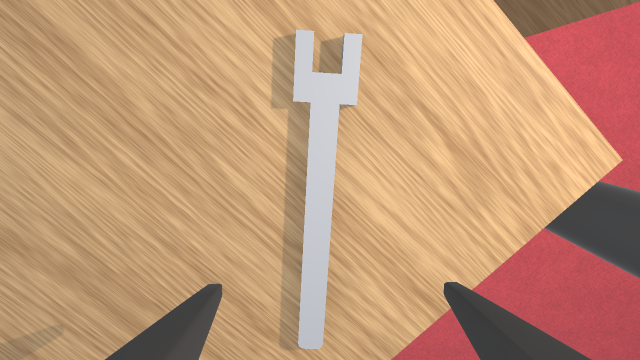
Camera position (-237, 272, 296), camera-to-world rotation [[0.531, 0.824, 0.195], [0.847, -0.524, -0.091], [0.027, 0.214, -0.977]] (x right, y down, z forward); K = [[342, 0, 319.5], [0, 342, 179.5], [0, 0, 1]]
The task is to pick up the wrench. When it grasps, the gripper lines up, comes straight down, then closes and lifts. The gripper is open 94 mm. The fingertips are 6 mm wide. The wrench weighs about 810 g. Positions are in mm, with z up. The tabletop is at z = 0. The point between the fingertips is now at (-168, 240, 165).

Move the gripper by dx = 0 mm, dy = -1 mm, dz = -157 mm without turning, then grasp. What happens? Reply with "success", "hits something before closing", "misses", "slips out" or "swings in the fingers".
success

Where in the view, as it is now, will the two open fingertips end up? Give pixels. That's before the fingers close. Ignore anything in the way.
(267, 194) and (374, 194)
